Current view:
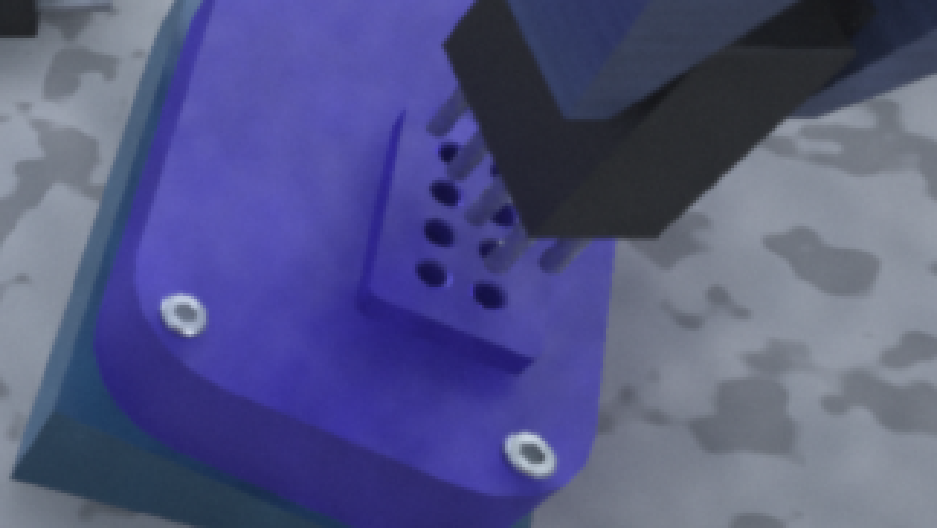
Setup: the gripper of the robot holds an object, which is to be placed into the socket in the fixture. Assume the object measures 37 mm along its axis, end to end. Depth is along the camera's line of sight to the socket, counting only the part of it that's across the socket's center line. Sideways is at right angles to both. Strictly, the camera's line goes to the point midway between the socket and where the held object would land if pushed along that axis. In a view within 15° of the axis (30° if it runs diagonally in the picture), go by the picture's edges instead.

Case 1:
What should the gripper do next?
Roll the object 27.2 deg clockwise, as seen from its rear end. Then push it straight in.
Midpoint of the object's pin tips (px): (491, 195)
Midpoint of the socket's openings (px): (471, 222)
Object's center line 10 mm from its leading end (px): (544, 137)
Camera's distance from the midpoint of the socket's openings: 19.2 cm
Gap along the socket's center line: 4.5 mm
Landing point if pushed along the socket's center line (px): (469, 220)
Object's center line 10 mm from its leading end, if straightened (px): (544, 137)
